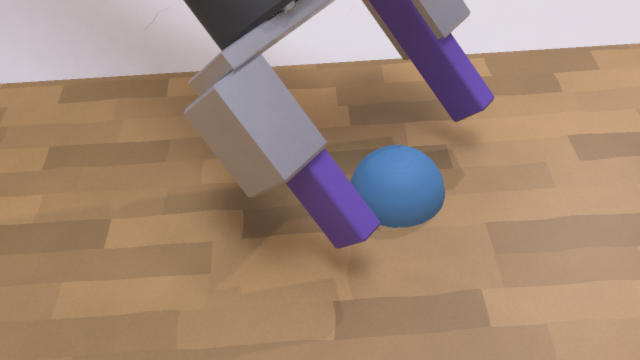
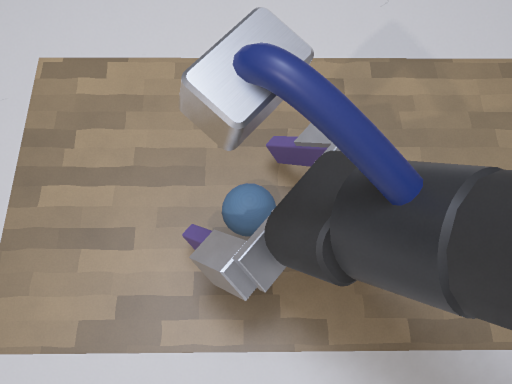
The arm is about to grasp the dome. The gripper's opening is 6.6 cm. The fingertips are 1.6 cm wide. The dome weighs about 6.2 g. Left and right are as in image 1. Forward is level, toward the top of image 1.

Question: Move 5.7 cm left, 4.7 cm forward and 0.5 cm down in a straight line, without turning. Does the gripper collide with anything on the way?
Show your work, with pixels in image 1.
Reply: Path of the gripper's tip: [422, 168] to [262, 101]
Height above the table: 1.6 cm to 1.1 cm
Nothing is in the way.
Answer: No
